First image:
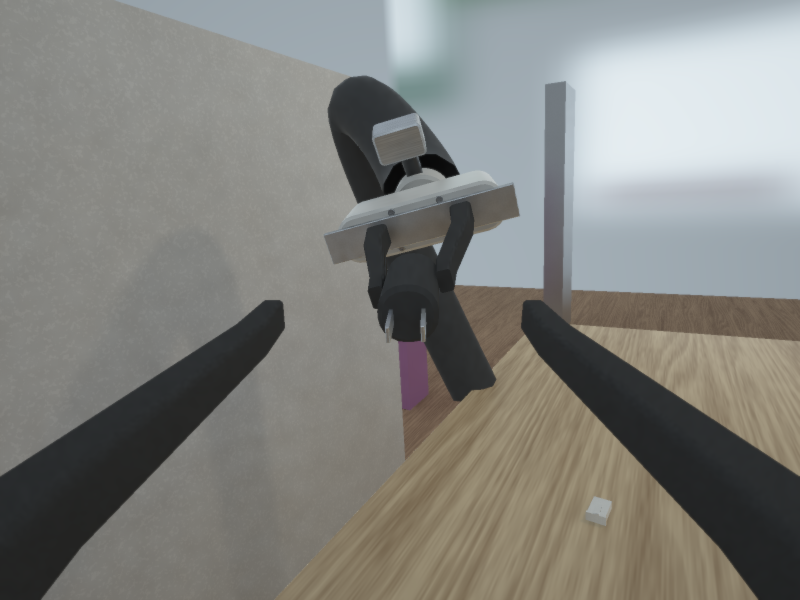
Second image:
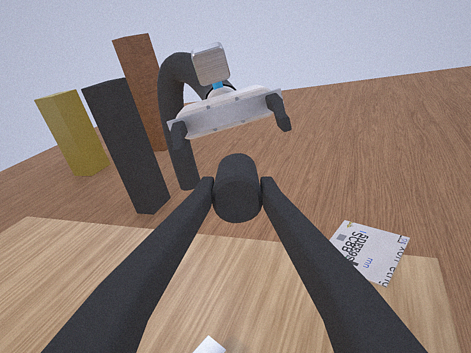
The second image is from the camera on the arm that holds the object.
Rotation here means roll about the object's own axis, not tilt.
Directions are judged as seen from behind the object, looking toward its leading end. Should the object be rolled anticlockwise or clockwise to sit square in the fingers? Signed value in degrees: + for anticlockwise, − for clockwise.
-12
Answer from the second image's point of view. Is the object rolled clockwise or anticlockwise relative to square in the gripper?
Anticlockwise
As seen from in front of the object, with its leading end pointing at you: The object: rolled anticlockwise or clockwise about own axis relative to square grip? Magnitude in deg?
12° clockwise
